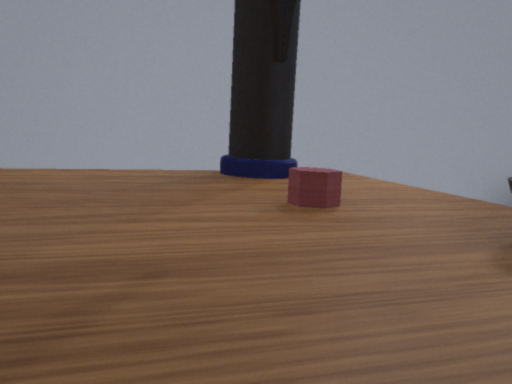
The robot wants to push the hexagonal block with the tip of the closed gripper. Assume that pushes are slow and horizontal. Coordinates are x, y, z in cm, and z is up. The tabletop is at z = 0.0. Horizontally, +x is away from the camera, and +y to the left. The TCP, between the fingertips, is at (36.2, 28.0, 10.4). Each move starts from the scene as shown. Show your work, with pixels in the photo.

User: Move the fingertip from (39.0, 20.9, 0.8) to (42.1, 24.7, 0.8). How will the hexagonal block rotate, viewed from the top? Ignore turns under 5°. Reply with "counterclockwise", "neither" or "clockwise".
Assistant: Center of mass: (314, 187)
Path: (367, 203) to (311, 195)
Looking along the push, its line passes 0.5 cm left of the center of mass.
Pushing on the left turns it clockwise.
Answer: clockwise

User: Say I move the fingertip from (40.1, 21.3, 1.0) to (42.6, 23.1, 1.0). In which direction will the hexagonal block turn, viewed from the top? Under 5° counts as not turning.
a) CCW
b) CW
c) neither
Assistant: Center of mass: (314, 187)
Path: (360, 198) to (331, 192)
Looking along the push, its line passes 1.1 cm right of the center of mass.
Pushing on the right turns it counterclockwise.
Answer: a
